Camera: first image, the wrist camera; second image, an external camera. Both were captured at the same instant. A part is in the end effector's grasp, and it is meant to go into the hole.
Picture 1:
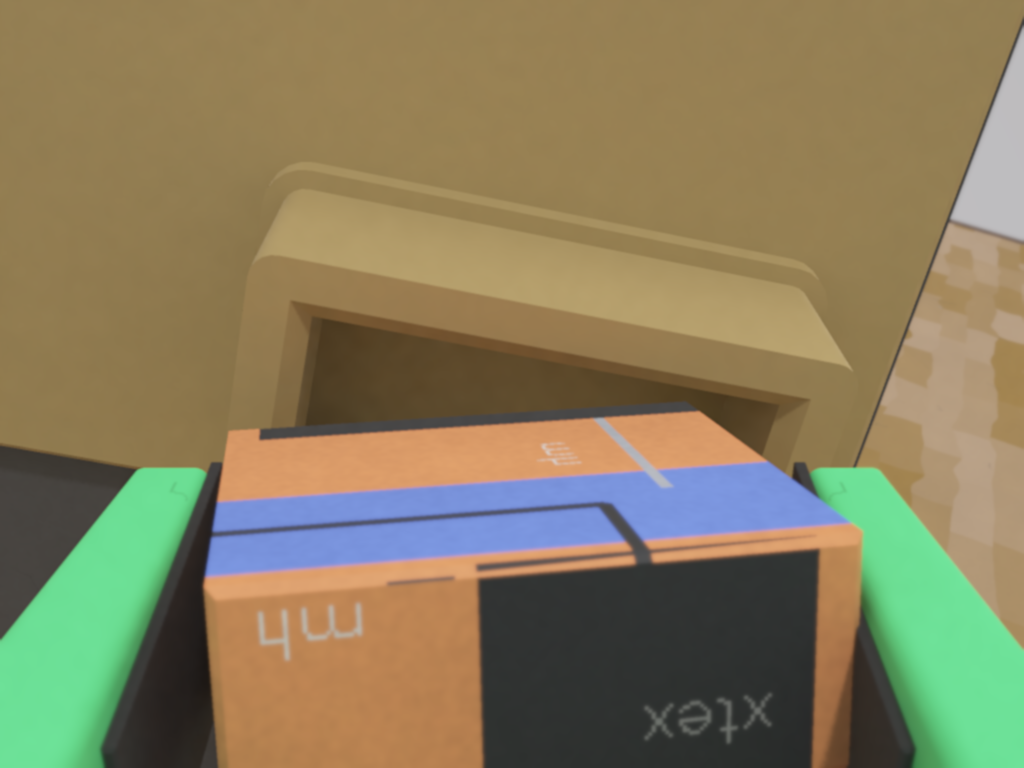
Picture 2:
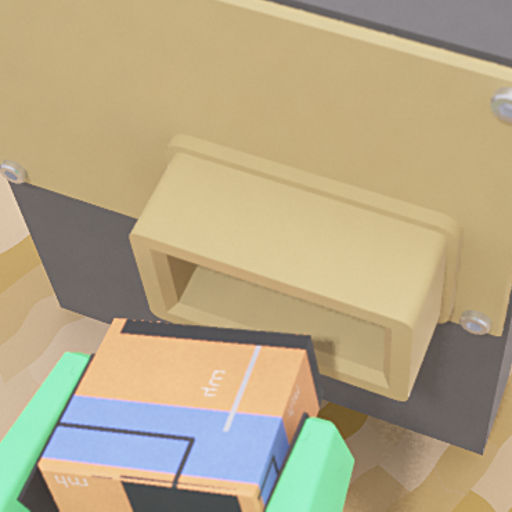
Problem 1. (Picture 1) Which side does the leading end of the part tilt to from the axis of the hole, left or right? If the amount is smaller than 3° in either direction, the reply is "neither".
left

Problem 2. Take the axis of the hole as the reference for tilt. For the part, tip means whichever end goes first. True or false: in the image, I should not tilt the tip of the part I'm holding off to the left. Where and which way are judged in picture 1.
True

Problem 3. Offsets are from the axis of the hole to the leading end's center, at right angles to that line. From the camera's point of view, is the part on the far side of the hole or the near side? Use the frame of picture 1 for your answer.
The near side

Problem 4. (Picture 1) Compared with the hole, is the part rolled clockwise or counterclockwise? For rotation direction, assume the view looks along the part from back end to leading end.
counterclockwise

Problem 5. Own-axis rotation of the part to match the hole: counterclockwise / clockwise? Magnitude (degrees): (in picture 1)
clockwise, 12.1°

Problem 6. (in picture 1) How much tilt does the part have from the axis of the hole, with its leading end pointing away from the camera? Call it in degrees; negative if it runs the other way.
+12.8

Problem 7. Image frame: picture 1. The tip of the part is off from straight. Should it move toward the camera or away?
toward
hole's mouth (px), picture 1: x=526, y=470
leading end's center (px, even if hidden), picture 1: x=466, y=502
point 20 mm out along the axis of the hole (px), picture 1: x=532, y=592
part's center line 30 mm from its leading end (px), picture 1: x=534, y=648
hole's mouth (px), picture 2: x=271, y=320
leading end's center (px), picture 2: x=219, y=353
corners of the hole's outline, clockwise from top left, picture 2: x=160, y=256, x=381, y=330, x=379, y=381, x=174, y=310
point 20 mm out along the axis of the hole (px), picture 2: x=229, y=410
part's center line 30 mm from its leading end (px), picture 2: x=165, y=483
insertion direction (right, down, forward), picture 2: [0.37, -0.77, 0.52]
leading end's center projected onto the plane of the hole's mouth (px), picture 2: x=242, y=306
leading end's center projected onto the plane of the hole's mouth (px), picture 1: x=468, y=443

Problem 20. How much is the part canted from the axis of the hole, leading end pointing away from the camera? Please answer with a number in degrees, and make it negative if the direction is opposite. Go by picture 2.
+15.7

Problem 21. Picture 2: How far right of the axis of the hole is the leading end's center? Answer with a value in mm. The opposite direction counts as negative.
-6

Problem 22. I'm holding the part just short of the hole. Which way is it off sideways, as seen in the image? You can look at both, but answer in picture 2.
Left.
